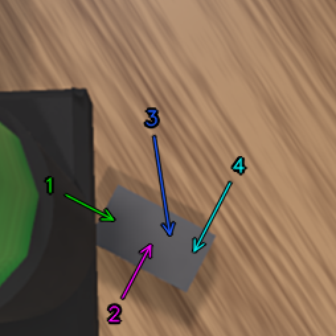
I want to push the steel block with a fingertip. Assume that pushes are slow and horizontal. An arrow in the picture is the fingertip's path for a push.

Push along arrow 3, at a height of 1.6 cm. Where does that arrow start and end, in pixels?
From (154, 136) to (169, 234)

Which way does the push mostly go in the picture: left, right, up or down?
down

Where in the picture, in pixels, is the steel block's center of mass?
(152, 239)

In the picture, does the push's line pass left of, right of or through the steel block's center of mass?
Right of it

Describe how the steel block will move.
It slides, and turns clockwise by about 15° (seen from above).
